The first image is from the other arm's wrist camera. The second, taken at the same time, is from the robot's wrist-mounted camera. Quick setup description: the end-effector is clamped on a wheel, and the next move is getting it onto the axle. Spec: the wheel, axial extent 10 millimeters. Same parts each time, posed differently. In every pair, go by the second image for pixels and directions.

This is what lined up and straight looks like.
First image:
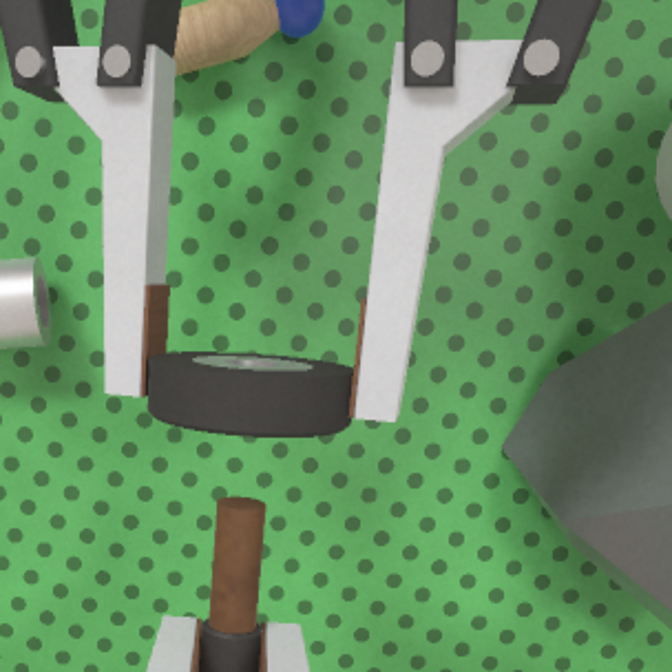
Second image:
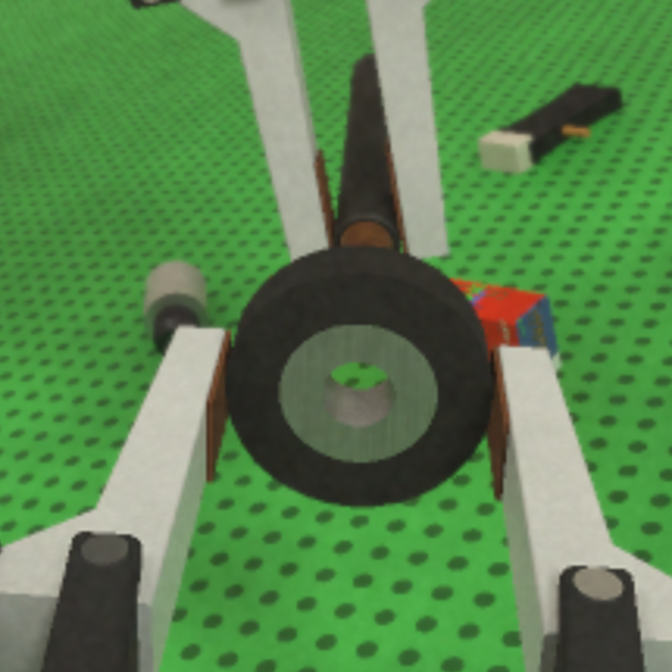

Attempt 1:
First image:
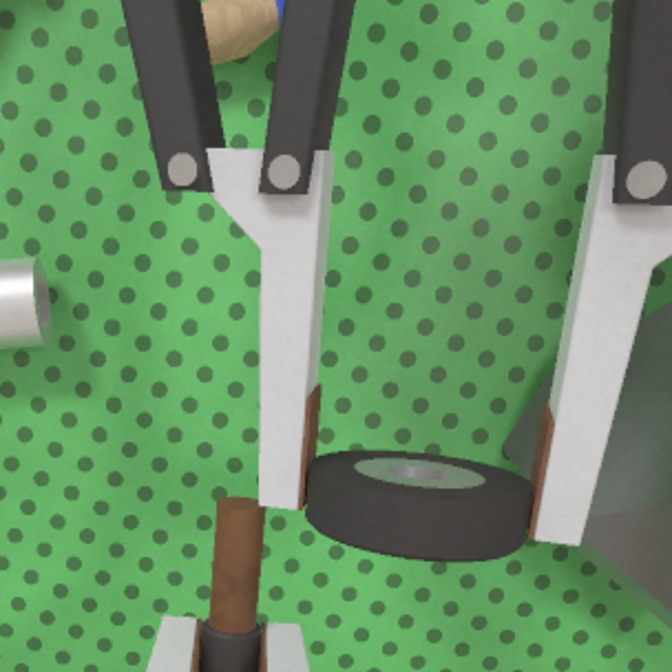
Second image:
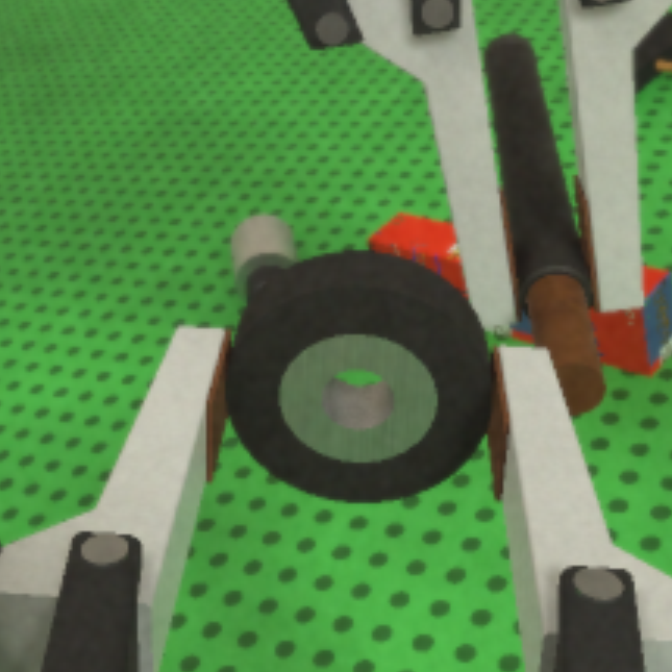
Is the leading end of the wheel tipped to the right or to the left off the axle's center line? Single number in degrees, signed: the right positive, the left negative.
0

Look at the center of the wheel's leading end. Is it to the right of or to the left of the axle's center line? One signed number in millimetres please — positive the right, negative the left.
-28.6

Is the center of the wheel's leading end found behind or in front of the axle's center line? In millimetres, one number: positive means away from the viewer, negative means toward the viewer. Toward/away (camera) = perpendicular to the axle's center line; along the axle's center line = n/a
-7.3

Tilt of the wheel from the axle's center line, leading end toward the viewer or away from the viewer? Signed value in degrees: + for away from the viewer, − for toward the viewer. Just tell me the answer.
0

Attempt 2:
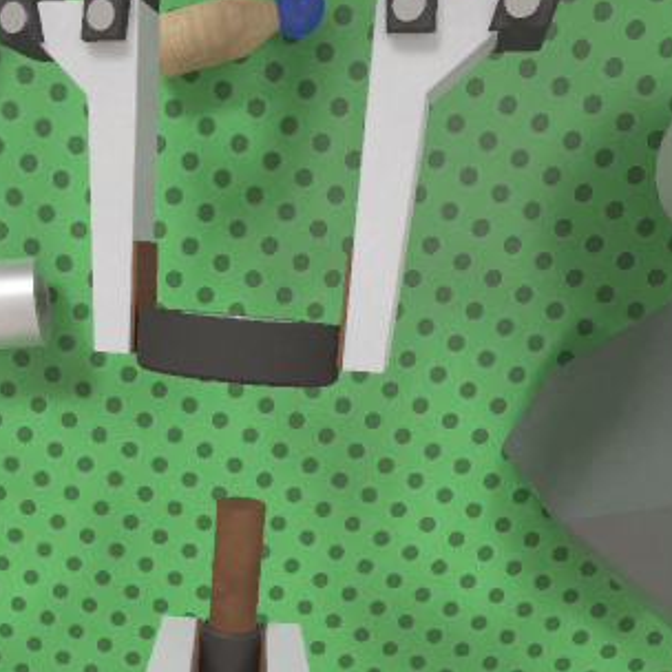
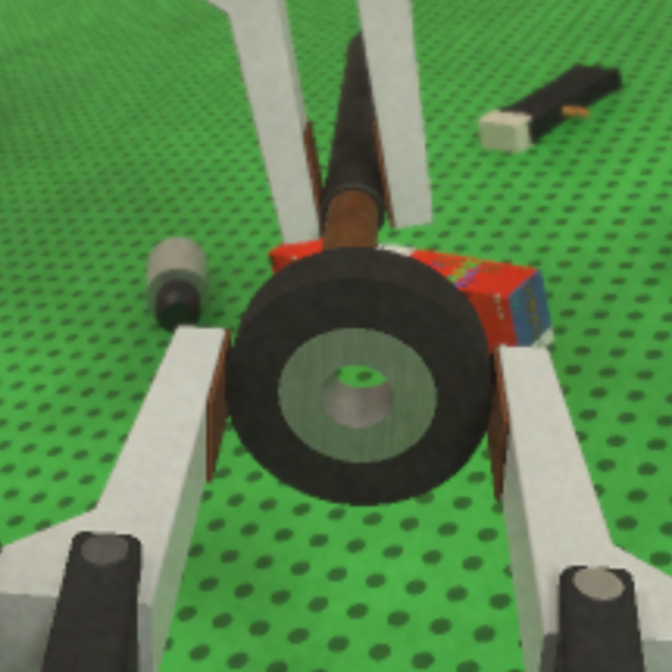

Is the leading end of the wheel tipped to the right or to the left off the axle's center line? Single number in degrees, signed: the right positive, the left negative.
1

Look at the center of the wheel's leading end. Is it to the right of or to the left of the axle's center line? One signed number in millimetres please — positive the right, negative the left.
3.2

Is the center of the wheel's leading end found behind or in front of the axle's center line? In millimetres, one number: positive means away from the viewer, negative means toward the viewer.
1.8

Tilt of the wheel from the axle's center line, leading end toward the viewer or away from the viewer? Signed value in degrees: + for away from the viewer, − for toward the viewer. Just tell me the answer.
-2

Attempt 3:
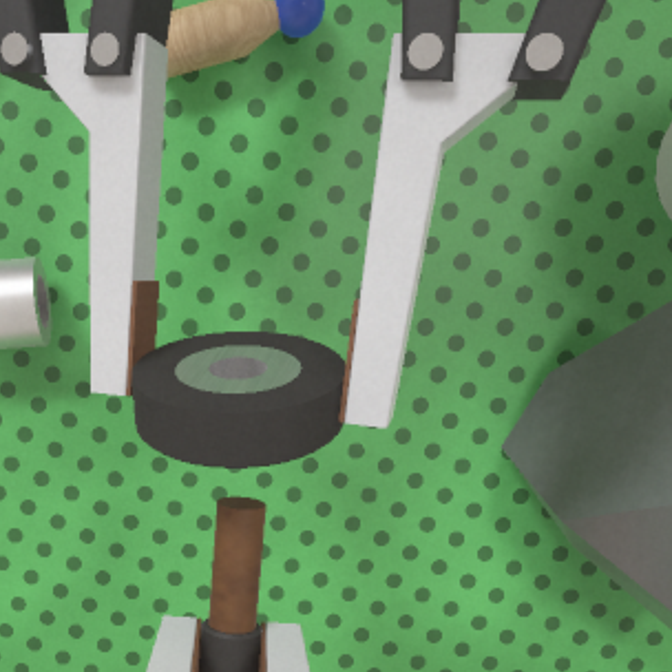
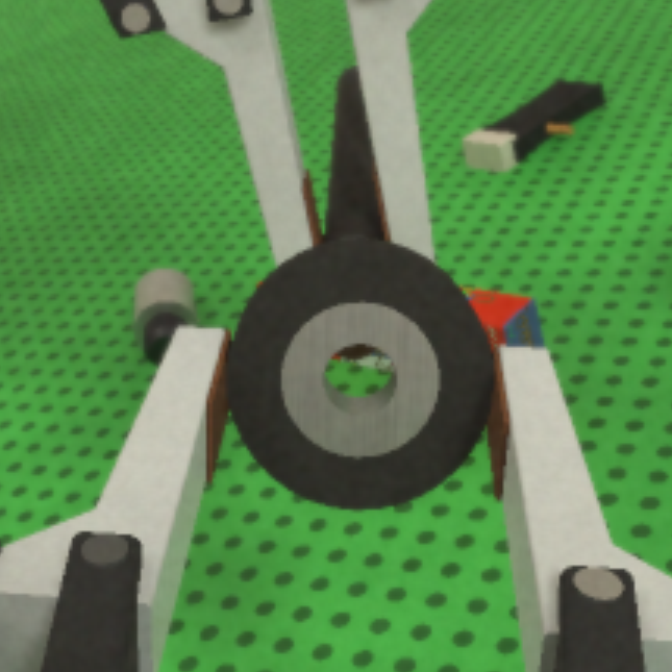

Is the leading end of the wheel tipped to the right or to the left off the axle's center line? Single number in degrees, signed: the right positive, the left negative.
-2

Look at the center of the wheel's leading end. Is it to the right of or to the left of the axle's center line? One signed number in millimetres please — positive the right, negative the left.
0.8

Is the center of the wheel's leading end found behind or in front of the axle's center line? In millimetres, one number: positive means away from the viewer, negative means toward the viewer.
-3.8

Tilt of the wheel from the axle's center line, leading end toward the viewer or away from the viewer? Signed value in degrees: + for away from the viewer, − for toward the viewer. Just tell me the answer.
16

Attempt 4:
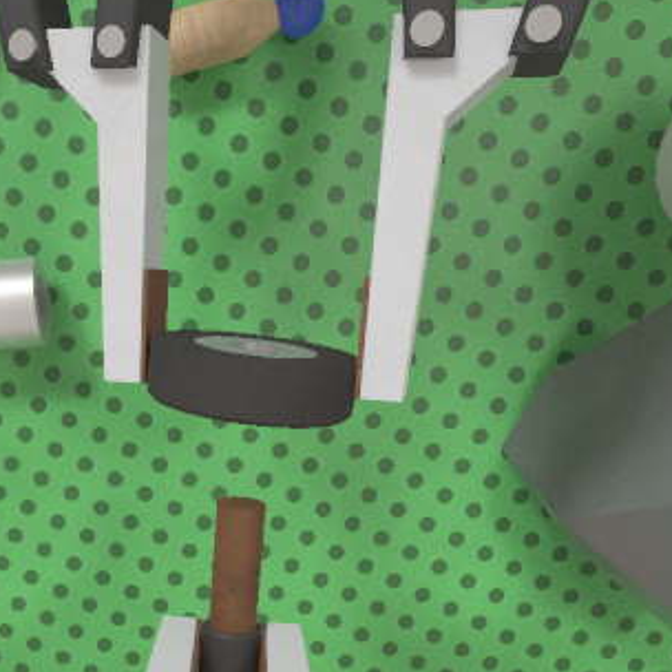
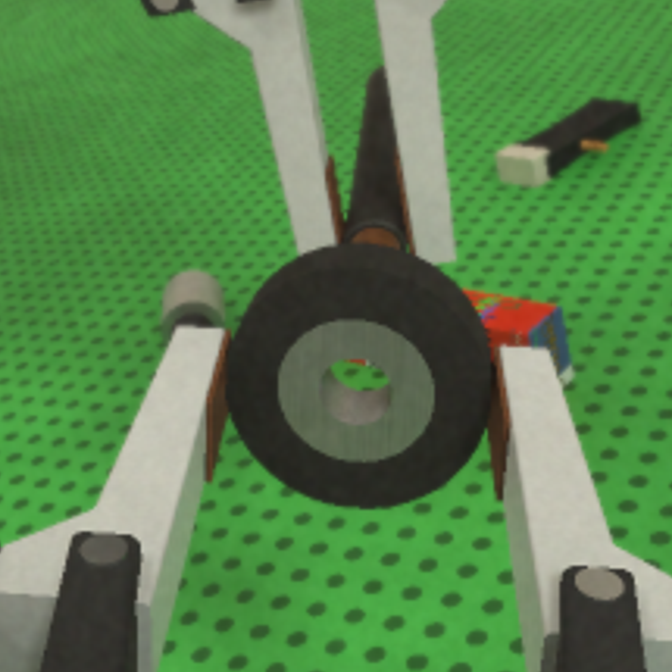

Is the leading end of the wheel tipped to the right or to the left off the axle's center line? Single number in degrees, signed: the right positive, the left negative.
4

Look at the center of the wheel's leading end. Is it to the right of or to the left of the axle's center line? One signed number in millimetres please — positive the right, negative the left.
-0.2

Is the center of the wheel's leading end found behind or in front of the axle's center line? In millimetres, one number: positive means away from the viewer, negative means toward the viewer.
-1.6

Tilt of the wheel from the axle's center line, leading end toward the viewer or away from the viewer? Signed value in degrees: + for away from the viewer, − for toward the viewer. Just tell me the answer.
2

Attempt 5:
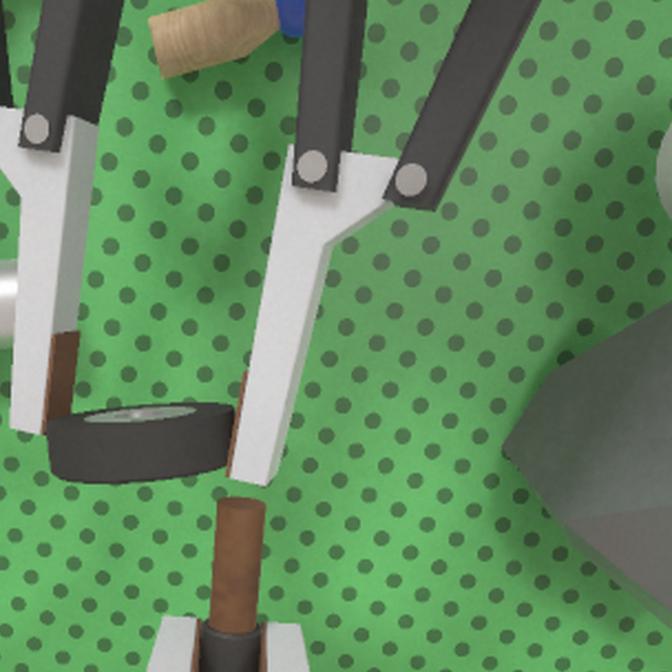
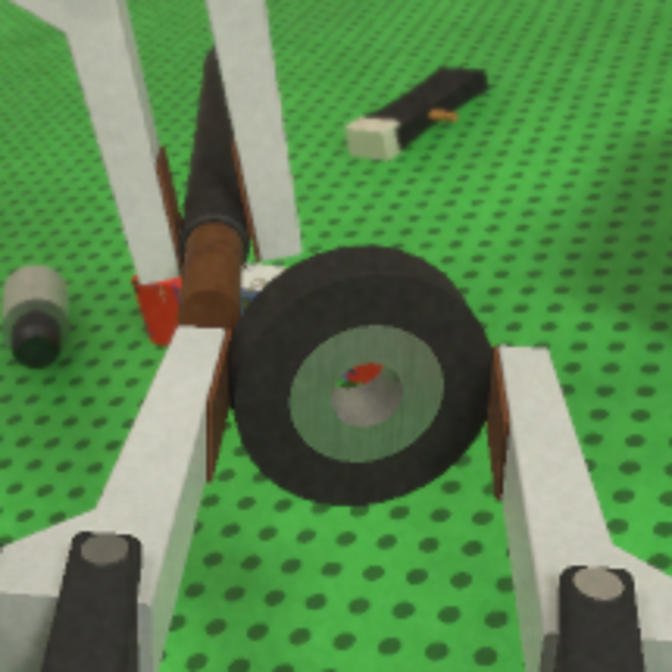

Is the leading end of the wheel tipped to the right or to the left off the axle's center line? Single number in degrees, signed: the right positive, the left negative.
-8

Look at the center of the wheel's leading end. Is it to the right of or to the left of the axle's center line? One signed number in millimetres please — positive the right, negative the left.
19.5

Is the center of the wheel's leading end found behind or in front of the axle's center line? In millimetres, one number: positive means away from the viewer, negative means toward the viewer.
5.0

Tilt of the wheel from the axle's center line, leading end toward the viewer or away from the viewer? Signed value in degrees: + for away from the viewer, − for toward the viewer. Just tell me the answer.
-1
